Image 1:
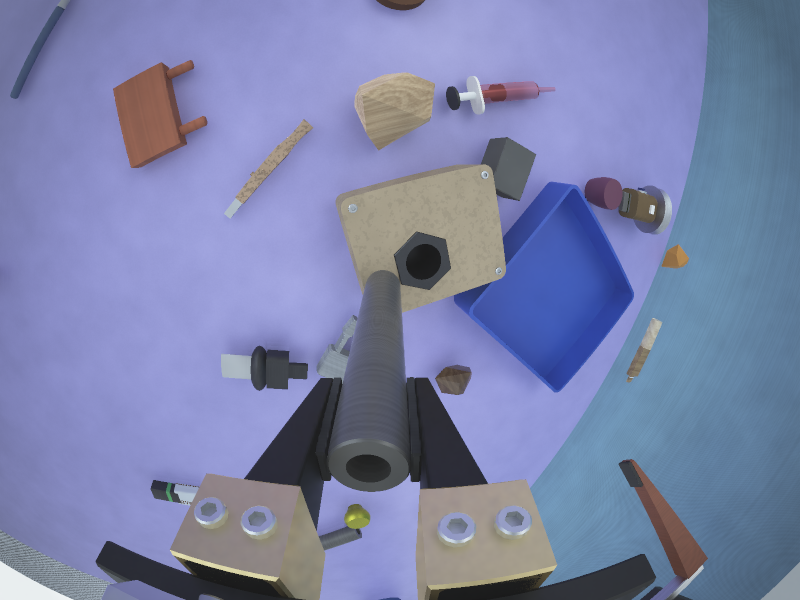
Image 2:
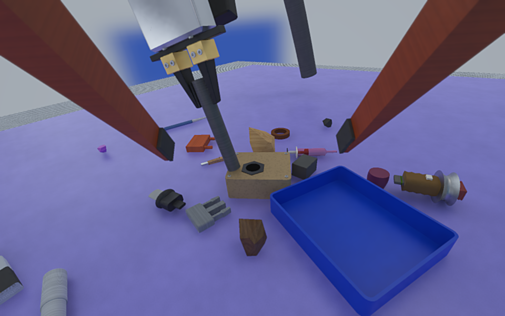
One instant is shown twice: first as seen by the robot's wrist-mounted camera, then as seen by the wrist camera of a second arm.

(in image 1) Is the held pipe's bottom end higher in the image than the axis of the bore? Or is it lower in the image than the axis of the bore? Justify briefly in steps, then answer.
Leading end at [383, 286], bore at [423, 262]
Gap along the axis ≈ 2.3 mm
Pushed straight in, it lands at [382, 285]
Its miss has a component of 19.6 px down in the image
Scale that way ≈ 1.87 px/mm
Offset = 19.6 / 1.87 = 10.5 mm
Final answer: Lower
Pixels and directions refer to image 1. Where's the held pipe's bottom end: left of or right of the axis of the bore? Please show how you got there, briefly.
Leading end at [383, 286], bore at [423, 262]
Gap along the axis ≈ 2.3 mm
Pushed straight in, it lands at [382, 285]
Its miss has a component of 42.1 px left
Scale that way ≈ 1.9 px/mm
Offset = 42.1 / 1.9 = 22.2 mm
Final answer: Left
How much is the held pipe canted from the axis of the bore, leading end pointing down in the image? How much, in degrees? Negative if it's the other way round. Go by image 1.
1
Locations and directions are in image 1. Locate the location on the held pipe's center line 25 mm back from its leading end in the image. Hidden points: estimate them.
[381, 305]
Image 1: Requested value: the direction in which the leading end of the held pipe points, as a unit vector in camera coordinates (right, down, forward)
[-0.02, -0.36, 0.93]
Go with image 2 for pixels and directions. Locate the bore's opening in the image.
[253, 167]
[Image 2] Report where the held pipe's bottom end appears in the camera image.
[234, 168]
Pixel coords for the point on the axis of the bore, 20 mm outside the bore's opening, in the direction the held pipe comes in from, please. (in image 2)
[251, 154]
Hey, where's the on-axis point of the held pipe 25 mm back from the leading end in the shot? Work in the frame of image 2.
[227, 150]
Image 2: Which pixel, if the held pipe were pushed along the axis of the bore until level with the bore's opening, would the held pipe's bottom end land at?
[234, 169]
